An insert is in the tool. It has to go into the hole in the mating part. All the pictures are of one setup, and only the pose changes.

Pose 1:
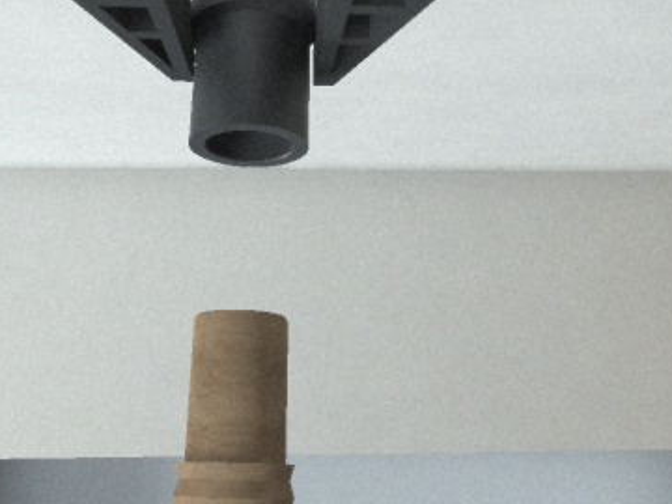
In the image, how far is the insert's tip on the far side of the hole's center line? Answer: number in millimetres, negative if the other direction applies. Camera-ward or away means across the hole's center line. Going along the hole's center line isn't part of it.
0.0

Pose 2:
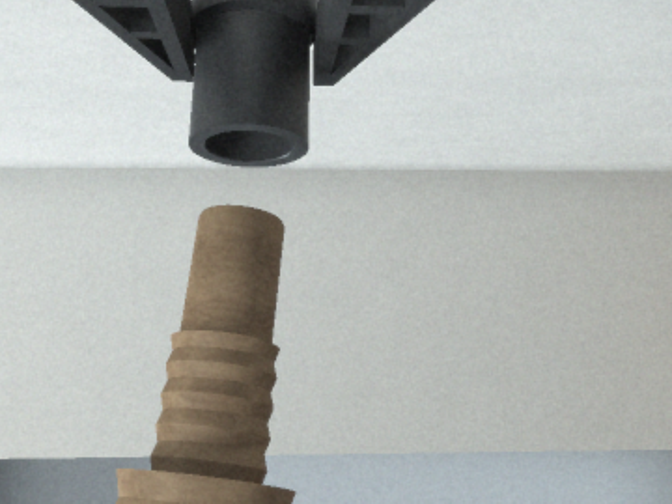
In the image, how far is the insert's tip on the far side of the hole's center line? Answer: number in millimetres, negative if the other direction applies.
4.4

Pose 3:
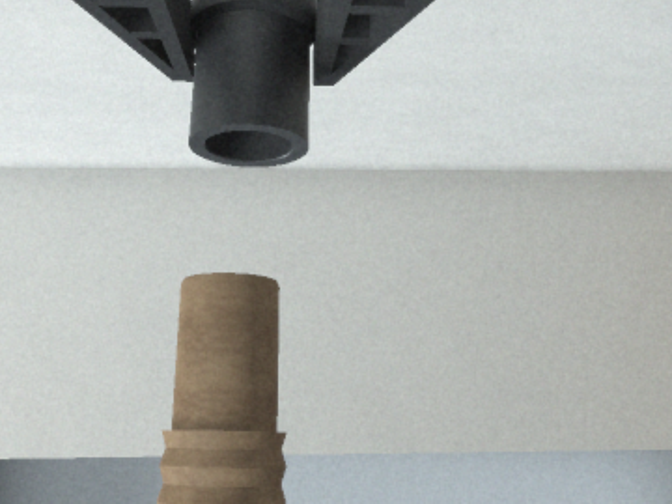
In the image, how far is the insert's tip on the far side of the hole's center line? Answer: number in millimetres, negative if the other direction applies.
-8.2

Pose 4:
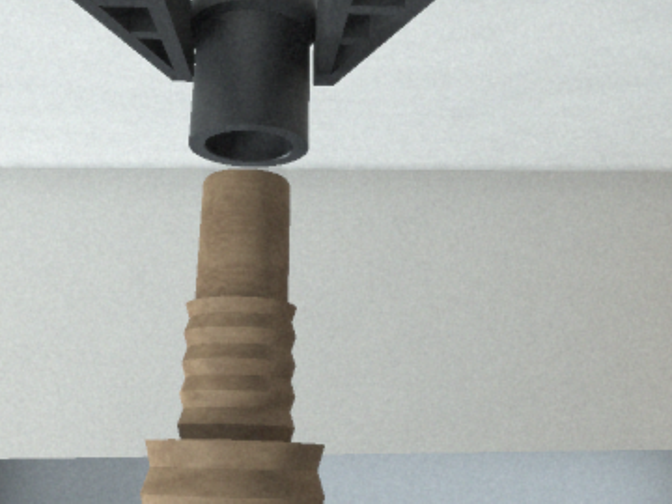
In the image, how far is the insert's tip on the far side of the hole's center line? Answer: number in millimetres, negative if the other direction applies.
-0.1
